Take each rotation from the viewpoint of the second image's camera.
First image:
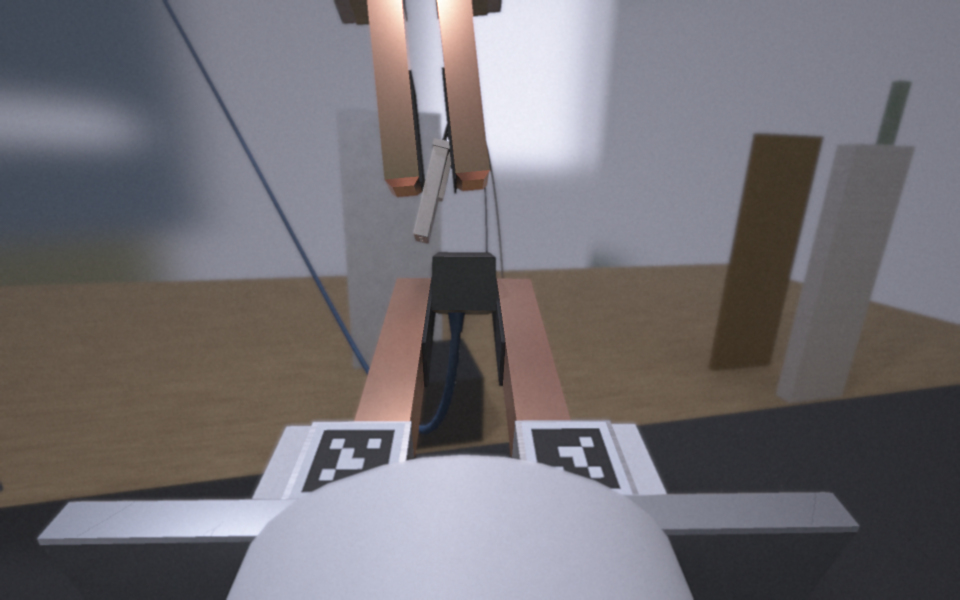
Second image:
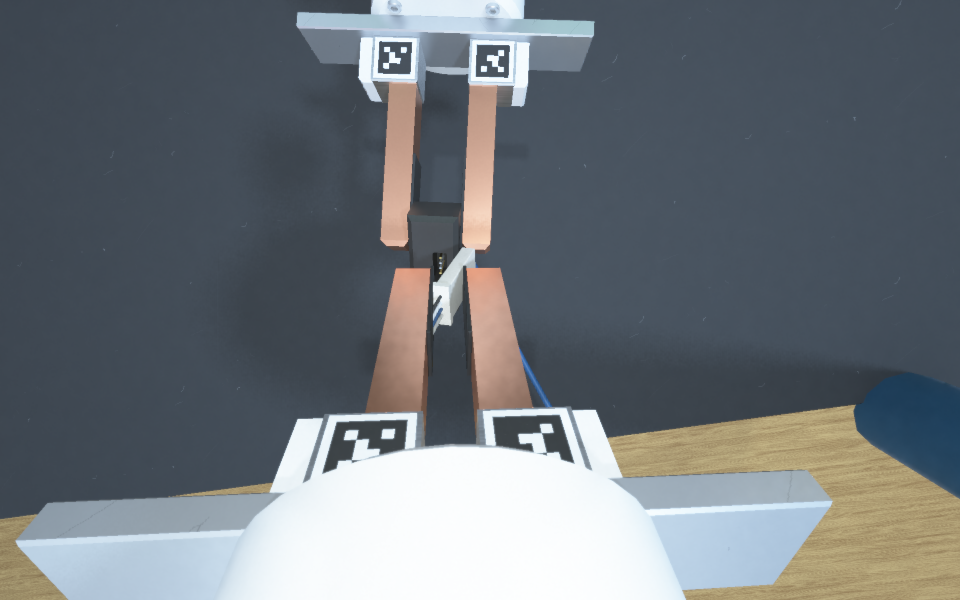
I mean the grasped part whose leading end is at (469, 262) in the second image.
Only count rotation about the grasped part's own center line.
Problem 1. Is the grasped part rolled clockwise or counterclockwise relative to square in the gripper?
Counterclockwise
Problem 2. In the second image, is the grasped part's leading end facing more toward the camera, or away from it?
Away
